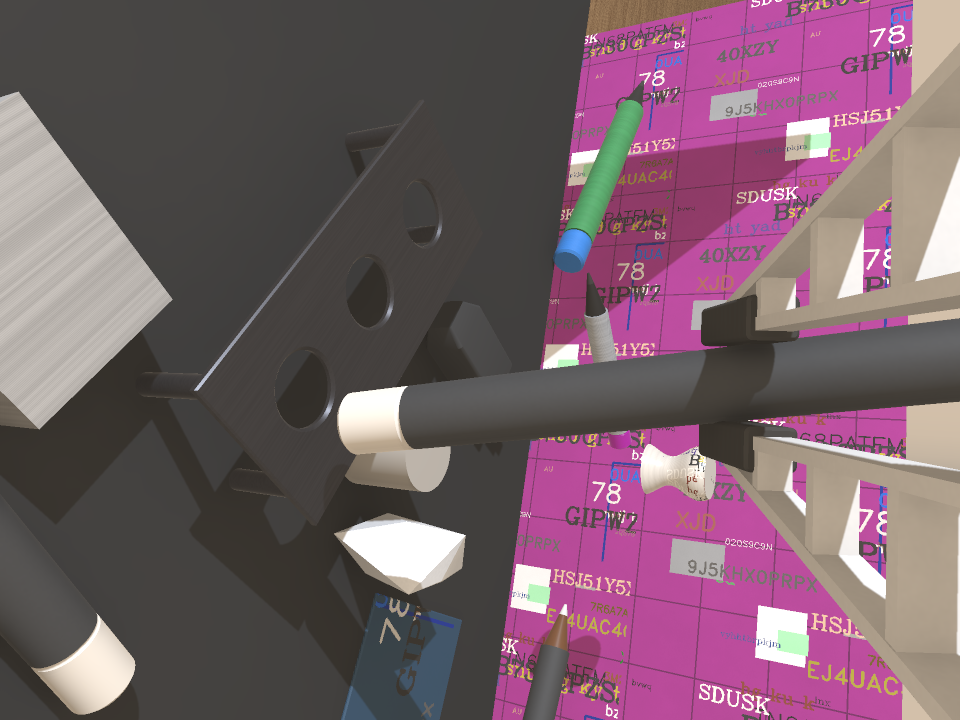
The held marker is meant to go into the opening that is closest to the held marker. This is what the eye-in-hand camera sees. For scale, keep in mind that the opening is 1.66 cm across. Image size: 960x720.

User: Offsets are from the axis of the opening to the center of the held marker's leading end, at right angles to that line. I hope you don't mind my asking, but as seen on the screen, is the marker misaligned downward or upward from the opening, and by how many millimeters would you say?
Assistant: Downward, 6.6 mm
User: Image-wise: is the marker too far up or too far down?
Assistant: Too far down
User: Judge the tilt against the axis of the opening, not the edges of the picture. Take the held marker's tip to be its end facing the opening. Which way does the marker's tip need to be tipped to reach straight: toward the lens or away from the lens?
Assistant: Away from the lens, by 8°.
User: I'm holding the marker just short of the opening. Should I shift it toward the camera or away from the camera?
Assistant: I should shift it toward the camera.
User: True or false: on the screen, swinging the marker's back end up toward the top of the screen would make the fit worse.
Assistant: True
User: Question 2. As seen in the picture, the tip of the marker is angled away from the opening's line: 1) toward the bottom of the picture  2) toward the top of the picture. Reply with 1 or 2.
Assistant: 1
